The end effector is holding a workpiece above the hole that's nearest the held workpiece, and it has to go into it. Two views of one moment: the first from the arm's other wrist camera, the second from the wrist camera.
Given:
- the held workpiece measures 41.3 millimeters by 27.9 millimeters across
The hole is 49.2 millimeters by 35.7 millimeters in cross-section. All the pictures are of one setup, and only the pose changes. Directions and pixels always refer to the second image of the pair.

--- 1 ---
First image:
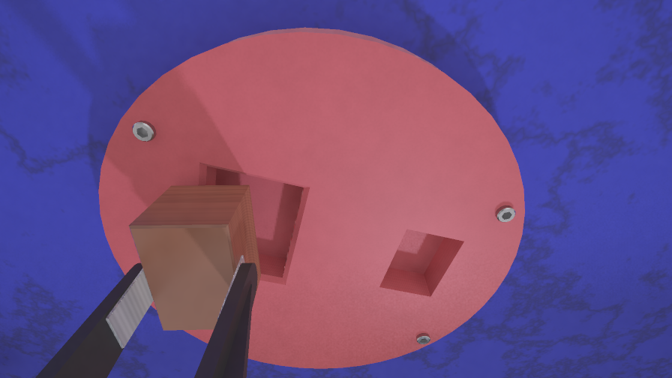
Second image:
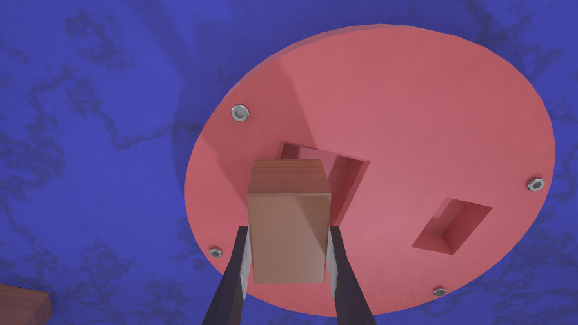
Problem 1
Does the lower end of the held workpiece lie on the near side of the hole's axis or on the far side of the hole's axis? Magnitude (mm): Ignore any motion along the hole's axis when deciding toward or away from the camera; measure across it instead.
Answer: Near side, 2.4 mm
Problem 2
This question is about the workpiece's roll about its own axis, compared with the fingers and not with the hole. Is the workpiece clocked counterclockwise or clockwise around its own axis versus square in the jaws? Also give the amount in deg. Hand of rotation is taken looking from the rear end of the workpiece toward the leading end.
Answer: 0°

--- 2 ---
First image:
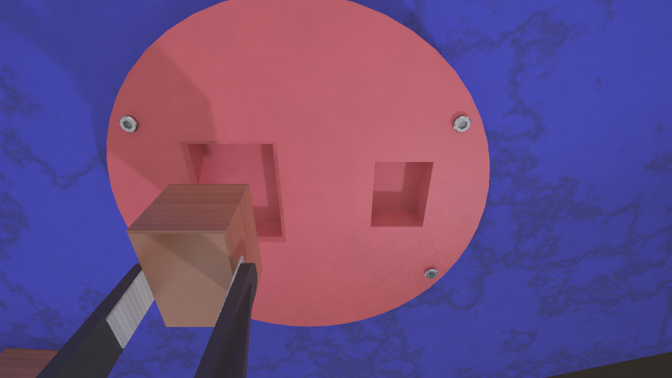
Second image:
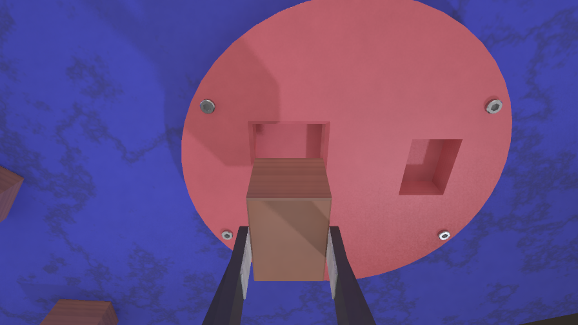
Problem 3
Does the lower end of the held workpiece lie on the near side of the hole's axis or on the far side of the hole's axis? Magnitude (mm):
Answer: 0.0 mm
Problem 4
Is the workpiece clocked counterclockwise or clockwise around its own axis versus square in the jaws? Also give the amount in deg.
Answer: 0°
